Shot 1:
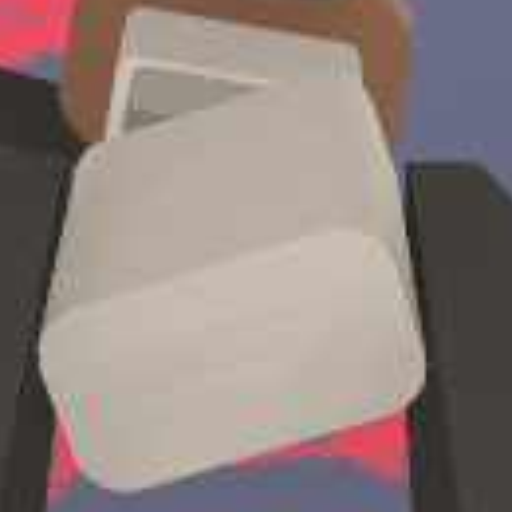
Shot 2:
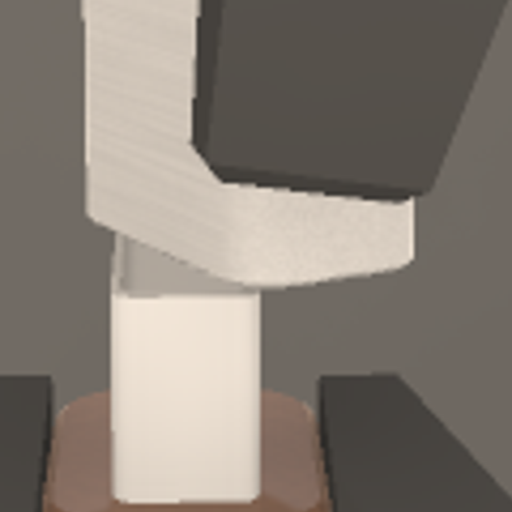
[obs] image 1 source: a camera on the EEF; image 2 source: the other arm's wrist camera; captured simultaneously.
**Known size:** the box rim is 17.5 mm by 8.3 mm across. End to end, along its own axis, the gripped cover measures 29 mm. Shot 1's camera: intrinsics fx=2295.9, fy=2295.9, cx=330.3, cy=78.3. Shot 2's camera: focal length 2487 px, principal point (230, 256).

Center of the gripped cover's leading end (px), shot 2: (244, 238)
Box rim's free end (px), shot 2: (185, 256)

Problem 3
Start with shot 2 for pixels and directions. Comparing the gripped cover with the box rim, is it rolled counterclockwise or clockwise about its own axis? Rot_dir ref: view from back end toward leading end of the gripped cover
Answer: Counterclockwise
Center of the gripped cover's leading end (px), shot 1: (237, 183)
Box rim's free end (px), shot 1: (234, 131)
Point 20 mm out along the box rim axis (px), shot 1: (230, 241)

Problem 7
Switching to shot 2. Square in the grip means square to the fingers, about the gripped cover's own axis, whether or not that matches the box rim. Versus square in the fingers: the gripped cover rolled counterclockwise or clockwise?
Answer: Counterclockwise

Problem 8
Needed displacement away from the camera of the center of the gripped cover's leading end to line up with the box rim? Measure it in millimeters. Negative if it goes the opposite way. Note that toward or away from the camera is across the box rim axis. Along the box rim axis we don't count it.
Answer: -0.9

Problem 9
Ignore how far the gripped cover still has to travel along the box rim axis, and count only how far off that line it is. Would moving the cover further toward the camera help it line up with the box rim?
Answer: Yes
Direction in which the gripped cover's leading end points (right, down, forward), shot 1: [-0.03, -0.32, 0.95]
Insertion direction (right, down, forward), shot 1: [-0.03, -0.32, 0.95]

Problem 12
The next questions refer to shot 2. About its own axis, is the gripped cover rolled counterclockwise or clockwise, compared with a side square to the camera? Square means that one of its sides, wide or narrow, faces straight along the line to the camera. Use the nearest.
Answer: Counterclockwise
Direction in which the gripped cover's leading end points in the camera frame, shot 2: [0.00, 0.97, 0.25]
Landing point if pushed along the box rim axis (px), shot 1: (237, 179)
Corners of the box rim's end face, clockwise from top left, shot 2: (117, 220), (252, 220), (261, 297), (109, 297)
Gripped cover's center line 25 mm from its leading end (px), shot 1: (233, 335)

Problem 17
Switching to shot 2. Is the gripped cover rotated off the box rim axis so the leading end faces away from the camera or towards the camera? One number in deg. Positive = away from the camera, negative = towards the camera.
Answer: 0.0
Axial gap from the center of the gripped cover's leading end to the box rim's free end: 0.9 mm
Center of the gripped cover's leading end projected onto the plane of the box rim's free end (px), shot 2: (244, 252)
